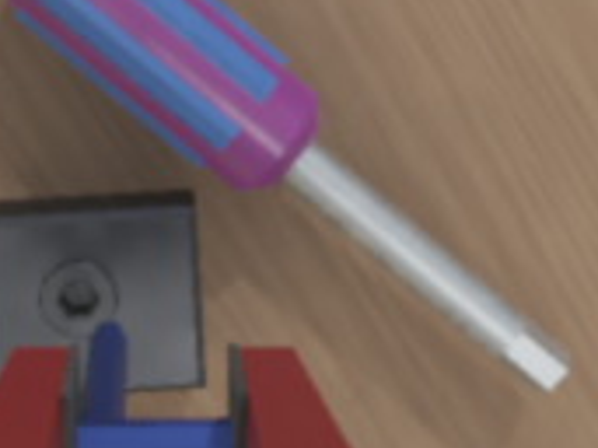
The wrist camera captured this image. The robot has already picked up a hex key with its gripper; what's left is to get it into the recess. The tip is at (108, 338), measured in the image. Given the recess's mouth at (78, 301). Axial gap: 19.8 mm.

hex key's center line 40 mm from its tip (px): (101, 441)
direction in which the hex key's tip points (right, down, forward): [-0.04, -0.17, 0.98]
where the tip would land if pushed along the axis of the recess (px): (112, 297)
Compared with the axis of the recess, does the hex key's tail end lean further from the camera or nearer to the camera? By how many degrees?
nearer, 1°
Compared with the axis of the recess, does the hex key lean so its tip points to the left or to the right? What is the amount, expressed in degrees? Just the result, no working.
0°
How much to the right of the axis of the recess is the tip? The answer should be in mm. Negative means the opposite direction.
5
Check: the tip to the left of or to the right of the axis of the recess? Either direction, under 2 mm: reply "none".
right
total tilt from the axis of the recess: 1°
